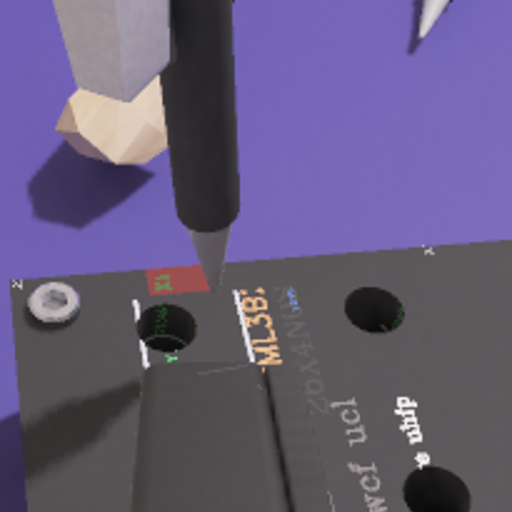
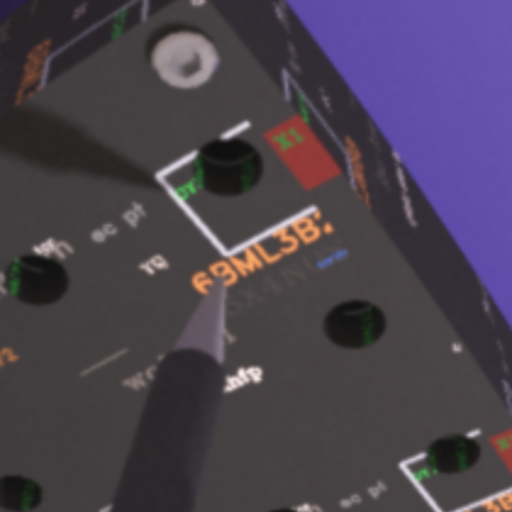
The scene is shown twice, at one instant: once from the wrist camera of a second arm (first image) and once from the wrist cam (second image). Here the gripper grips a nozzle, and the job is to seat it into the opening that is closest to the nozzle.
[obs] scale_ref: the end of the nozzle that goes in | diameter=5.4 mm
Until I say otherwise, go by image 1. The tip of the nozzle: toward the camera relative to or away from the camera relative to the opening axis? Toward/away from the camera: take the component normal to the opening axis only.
toward
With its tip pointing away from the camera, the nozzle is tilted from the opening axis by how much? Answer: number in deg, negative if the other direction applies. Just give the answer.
8
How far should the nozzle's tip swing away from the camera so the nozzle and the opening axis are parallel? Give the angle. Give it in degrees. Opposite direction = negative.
-8
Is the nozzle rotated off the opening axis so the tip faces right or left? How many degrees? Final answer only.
right, 7°
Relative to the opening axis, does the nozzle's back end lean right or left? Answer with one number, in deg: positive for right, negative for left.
-7
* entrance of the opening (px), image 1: (166, 327)
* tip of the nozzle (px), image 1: (214, 289)
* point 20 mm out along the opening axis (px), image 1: (176, 220)
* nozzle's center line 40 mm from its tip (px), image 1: (194, 48)
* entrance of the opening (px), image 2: (227, 167)
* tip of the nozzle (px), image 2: (220, 278)
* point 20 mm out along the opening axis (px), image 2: (231, 279)
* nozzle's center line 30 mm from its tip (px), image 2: (162, 476)
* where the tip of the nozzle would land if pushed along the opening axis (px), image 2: (219, 212)
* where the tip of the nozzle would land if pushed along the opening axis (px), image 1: (206, 351)
